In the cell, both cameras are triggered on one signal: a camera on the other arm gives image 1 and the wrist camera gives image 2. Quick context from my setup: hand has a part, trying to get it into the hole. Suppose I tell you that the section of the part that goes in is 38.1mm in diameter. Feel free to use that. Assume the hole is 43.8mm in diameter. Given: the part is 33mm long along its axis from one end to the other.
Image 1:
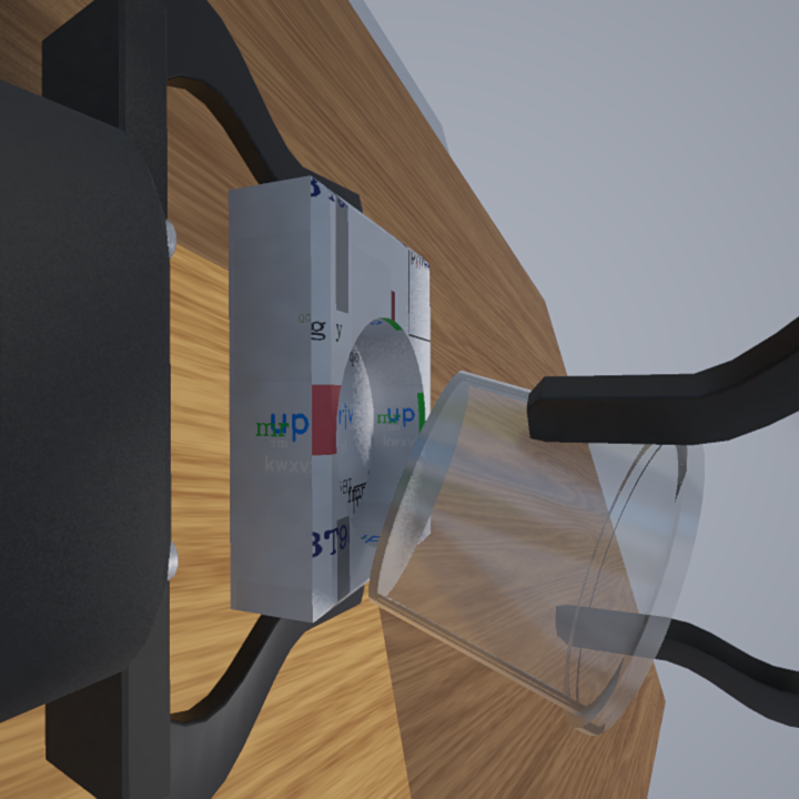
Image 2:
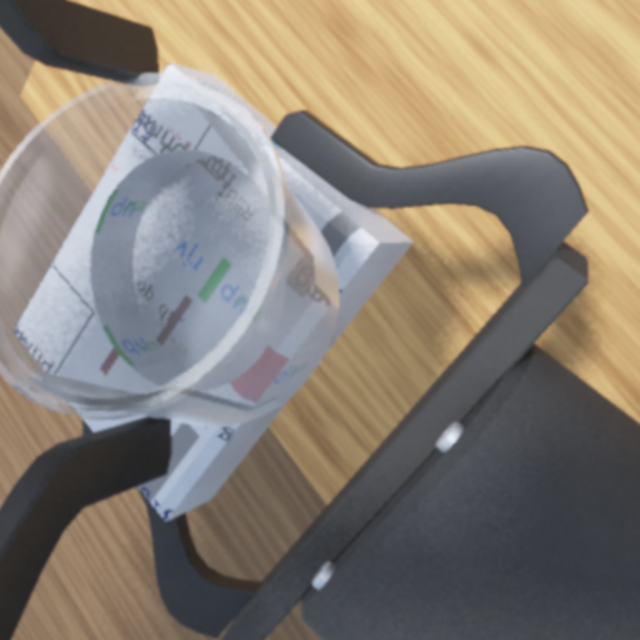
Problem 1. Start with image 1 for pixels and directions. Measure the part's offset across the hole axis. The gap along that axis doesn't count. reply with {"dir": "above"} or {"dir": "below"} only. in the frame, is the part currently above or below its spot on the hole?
{"dir": "below"}

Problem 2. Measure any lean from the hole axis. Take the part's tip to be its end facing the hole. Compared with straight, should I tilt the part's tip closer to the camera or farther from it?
Farther from the camera.

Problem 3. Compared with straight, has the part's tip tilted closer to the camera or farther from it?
Closer to the camera.

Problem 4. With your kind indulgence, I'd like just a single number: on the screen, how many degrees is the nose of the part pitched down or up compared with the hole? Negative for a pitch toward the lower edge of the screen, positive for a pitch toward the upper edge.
+19°

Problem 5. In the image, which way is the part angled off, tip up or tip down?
Tip up

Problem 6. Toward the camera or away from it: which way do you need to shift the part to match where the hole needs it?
Away

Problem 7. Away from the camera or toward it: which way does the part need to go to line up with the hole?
away
